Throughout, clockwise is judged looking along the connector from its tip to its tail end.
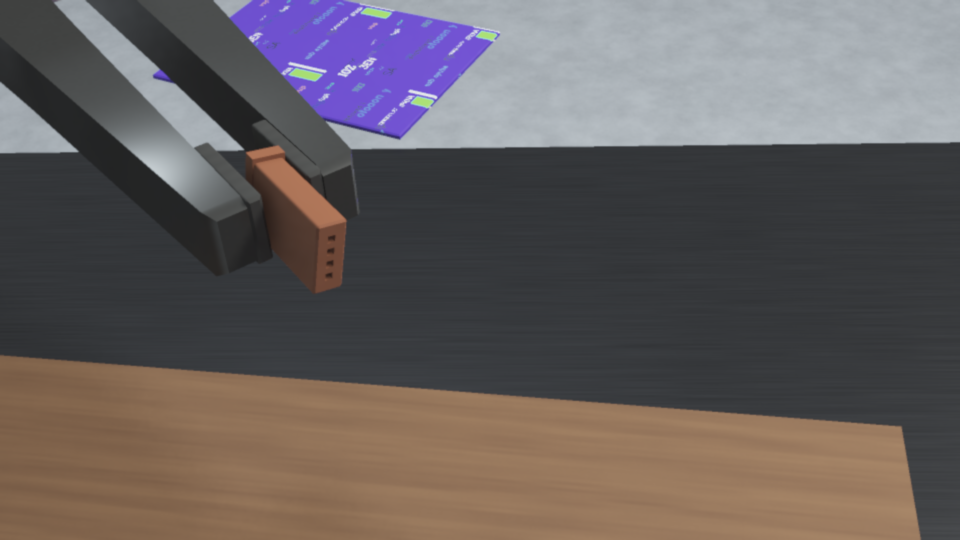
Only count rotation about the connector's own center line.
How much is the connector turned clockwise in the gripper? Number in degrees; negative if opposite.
+11.2

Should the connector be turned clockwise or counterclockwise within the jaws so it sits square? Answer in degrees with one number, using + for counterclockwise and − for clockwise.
+11.2
